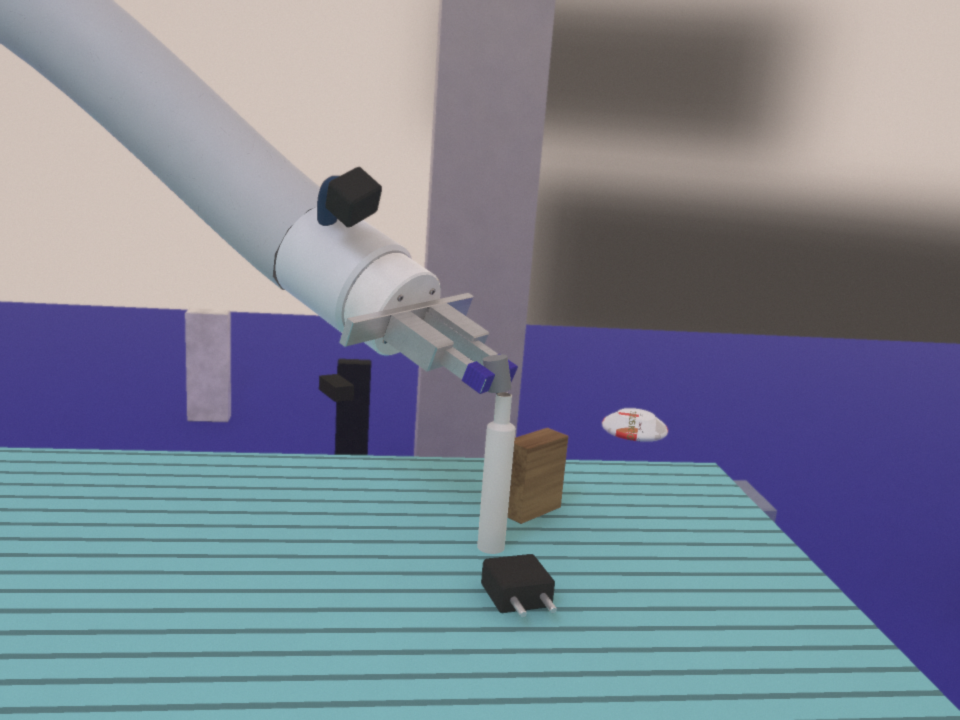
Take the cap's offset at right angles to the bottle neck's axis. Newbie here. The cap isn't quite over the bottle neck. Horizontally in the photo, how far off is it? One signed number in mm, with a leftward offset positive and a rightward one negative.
+3.3 mm
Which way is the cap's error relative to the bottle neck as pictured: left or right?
Left
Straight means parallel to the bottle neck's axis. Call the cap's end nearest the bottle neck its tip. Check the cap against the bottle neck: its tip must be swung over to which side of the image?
Left
